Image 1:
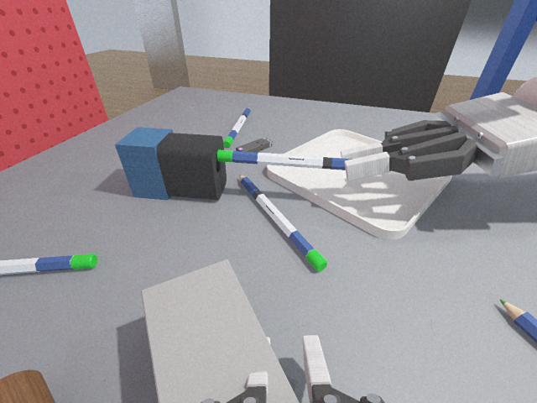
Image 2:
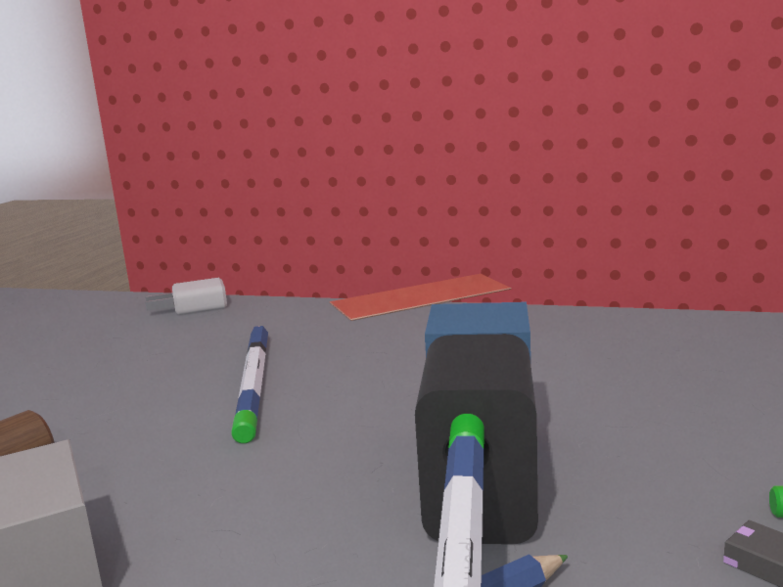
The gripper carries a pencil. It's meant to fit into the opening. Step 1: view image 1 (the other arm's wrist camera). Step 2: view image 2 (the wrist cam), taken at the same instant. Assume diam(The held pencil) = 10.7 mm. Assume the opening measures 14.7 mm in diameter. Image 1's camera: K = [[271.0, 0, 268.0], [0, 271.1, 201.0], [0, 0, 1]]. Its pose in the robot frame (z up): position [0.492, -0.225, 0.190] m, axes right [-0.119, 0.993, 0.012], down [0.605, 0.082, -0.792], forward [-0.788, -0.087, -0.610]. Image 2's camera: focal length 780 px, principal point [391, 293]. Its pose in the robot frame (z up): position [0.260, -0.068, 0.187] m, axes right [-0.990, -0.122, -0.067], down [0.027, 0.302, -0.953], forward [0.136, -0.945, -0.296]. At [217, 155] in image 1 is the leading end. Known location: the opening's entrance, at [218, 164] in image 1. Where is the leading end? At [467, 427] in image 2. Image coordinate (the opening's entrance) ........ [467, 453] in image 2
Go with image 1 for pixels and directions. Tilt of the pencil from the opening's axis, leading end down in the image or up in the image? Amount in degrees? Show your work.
Leading end at [217, 155]
50 mm back along its center line: [270, 159]
If it were straight, that would be at [270, 159]
The difference has a component of 0.0 px down in the image
At about 1.1 px/mm, that's 0.0 / 1.1 = 0.0 mm
Its tail end leans asin(0.0 / 50) = 0° that way
=> 0 degrees
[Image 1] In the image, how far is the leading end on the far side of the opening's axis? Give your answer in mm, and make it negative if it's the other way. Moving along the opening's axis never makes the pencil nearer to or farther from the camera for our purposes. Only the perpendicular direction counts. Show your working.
Image 1: leading end at [217, 155], opening at [218, 164]
Image 2: leading end at [467, 427], opening at [467, 453]
Let g be the gap along the axis, d the offset away from image 1's camera, and s the offset downward in image 1
s ≈ -8.5 mm
In image 1 it looks -1.1 mm out along the axis: 0.96 g + 0.27 d = -1.1
In image 2 it looks -0.5 mm across the axis (right is positive): 0.91 d - 0.42 s = -0.5
Solving: g = 0.1 mm, d = -4.5 mm
=> -4.5
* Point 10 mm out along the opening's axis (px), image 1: [228, 165]
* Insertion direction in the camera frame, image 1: [-0.99, -0.08, 0.09]
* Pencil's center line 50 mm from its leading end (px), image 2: [461, 515]
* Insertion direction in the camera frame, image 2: [0.12, -0.30, 0.95]
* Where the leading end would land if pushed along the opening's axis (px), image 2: [467, 426]
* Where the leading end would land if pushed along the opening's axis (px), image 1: [217, 155]
